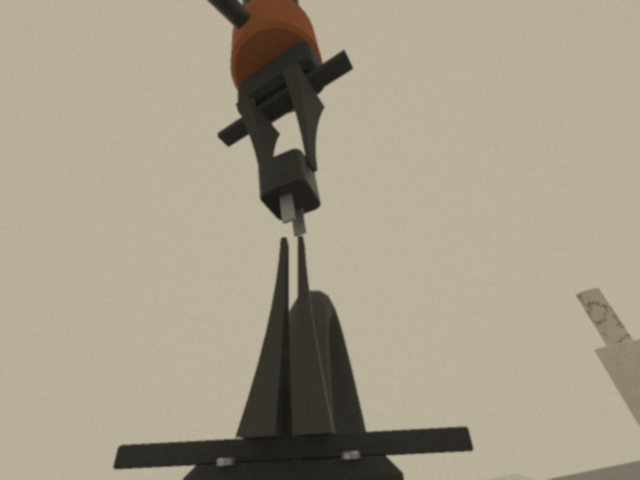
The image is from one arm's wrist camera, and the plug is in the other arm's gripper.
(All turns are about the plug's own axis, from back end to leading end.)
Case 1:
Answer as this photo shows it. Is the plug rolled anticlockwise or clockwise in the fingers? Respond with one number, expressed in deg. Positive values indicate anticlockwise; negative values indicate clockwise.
-8
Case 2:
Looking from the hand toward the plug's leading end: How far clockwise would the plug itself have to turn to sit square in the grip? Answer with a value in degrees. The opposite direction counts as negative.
8
